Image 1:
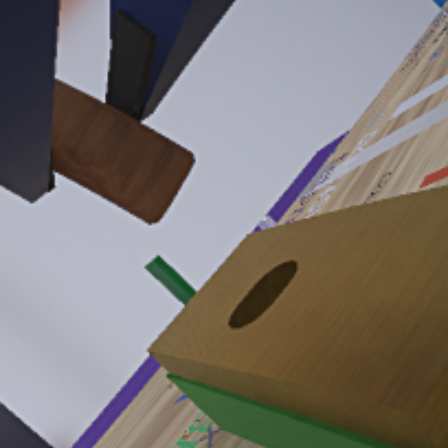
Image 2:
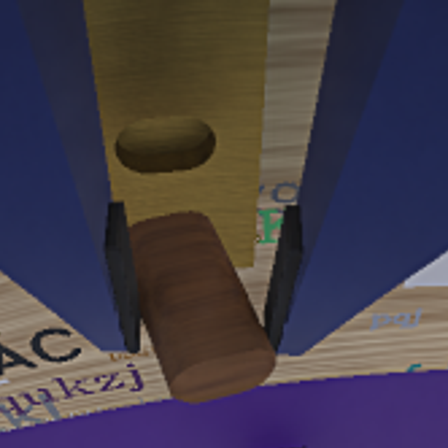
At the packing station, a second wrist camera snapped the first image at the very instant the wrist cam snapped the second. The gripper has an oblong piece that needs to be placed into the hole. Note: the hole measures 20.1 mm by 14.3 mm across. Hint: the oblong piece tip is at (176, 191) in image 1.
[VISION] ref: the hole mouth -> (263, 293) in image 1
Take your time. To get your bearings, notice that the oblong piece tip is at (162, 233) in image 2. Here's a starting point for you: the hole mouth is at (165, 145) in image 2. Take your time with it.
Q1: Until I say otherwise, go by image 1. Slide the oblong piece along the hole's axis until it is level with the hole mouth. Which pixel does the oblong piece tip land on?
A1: (264, 285)
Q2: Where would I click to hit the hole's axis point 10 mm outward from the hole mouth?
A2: (231, 258)
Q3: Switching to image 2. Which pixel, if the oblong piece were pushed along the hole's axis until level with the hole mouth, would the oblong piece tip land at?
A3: (152, 156)
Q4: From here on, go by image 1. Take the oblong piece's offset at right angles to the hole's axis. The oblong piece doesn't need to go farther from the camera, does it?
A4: No, it doesn't.
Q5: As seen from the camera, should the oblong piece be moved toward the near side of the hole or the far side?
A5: near
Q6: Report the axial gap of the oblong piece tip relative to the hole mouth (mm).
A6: 27
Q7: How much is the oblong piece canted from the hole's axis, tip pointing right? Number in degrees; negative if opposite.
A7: +14.1
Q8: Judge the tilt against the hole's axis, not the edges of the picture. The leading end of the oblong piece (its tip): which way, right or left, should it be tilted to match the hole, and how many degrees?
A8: Left, 14.1°
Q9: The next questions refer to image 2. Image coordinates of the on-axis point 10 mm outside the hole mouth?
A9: (169, 170)
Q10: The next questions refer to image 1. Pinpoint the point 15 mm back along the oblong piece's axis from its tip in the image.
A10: (111, 153)
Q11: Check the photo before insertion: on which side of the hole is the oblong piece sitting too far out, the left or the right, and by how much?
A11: The right, 1 mm
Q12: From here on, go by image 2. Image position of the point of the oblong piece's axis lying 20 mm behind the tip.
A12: (198, 315)
